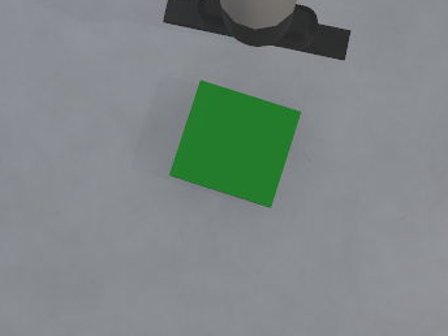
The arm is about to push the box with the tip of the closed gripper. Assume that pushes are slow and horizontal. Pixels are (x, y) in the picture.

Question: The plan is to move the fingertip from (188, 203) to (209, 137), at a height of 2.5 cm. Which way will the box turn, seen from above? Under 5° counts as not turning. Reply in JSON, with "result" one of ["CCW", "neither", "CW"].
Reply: {"result": "CW"}

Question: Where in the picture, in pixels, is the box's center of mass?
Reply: (235, 144)

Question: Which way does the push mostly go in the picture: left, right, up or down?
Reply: up
